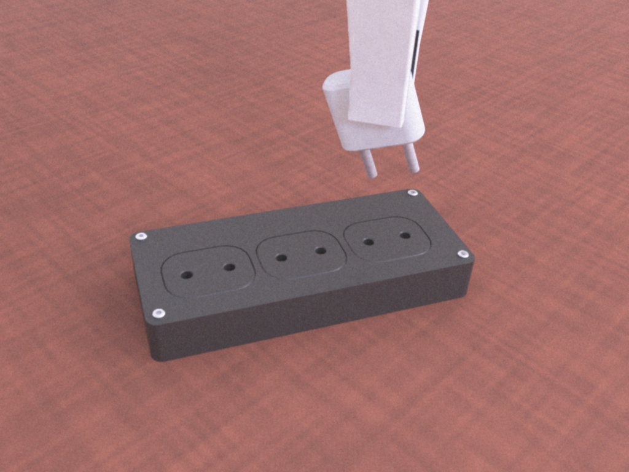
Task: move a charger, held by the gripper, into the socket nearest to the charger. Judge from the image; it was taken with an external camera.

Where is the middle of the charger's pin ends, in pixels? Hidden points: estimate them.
(393, 173)

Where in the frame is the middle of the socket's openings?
(387, 238)

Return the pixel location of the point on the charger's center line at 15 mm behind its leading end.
(385, 145)

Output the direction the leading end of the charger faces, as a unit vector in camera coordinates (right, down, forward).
[0.31, 0.75, 0.58]

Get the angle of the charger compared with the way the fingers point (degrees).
20.1

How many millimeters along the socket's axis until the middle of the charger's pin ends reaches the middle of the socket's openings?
37.7 mm

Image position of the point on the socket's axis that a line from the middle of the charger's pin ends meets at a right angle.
(396, 170)

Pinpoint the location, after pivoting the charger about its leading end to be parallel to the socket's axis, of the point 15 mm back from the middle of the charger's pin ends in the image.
(397, 143)

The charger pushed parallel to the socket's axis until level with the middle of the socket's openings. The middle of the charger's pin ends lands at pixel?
(384, 241)

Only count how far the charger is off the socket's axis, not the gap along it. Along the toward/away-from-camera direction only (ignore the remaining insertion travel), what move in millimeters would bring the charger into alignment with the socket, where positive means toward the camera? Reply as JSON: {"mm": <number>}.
{"mm": -3.0}

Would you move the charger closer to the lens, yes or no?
No

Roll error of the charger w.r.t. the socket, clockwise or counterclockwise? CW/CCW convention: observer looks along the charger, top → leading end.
clockwise

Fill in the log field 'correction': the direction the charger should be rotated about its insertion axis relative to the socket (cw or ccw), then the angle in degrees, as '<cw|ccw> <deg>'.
ccw 33.6

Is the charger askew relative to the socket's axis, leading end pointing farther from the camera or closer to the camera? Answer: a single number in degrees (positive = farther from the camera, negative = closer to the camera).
4.1

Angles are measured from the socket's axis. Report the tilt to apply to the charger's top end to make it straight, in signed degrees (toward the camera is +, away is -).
-4.1°

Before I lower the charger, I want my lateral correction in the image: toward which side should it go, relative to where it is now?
The right.

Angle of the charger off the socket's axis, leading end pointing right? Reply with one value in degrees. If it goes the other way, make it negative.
20.0

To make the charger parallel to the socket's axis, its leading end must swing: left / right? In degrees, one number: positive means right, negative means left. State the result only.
-20.0

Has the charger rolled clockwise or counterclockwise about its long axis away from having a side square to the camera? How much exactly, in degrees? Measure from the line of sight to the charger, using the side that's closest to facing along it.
17.8° clockwise
